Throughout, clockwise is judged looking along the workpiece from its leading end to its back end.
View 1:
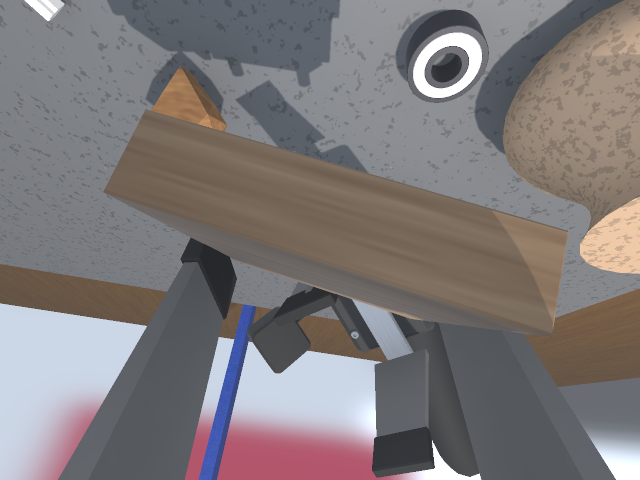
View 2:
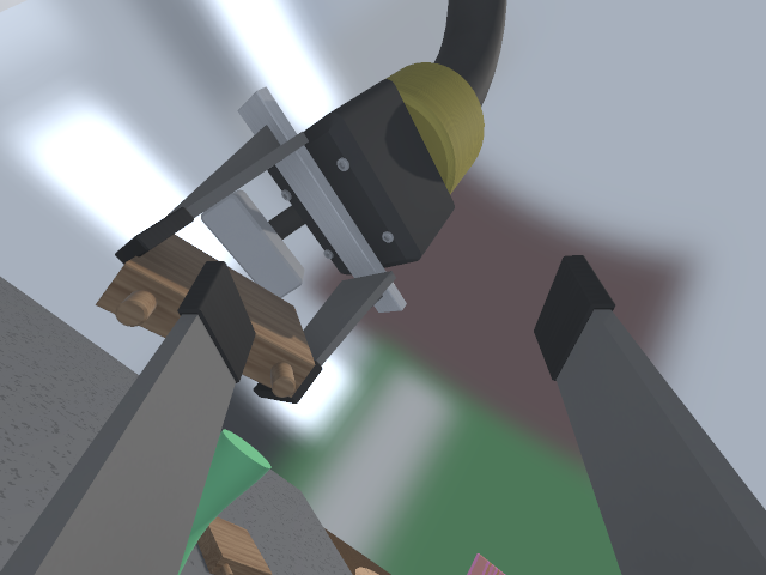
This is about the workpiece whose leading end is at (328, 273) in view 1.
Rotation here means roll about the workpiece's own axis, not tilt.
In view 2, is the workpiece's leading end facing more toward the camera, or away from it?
Toward
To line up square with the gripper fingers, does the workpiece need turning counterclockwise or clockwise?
Clockwise
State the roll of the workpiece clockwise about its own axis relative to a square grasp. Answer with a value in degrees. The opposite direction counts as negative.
-19
